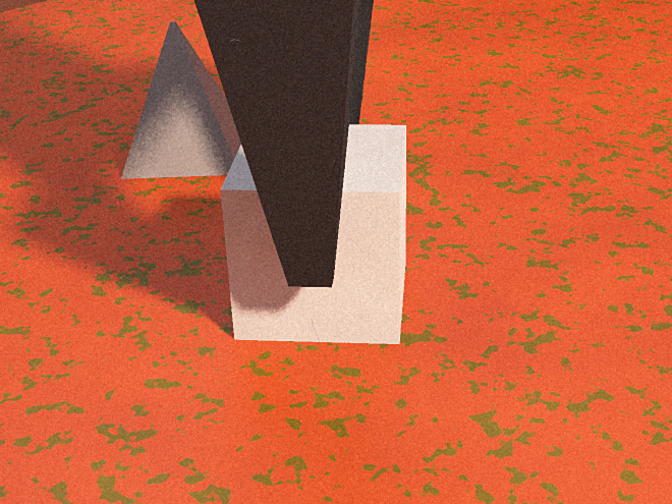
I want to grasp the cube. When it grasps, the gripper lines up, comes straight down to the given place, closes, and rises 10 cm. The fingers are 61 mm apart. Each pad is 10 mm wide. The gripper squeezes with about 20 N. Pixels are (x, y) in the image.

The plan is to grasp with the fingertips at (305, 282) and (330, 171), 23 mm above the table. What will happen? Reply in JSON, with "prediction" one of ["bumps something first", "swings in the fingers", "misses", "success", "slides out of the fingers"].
{"prediction": "success"}
